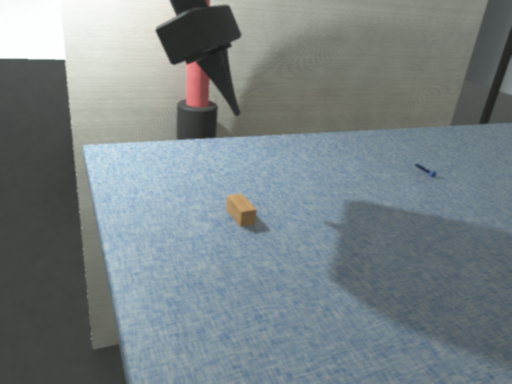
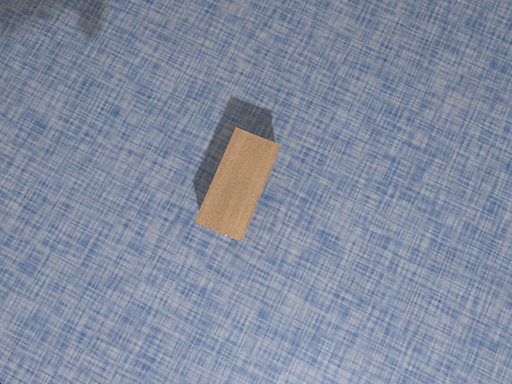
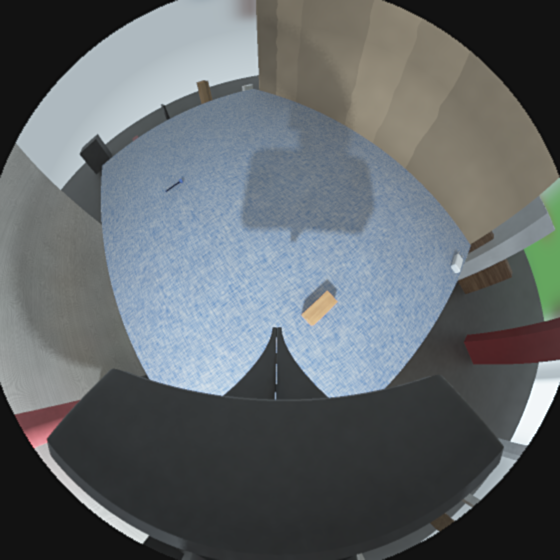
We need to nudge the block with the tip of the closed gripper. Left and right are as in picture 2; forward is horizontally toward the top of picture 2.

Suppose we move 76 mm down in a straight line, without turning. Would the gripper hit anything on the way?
No.
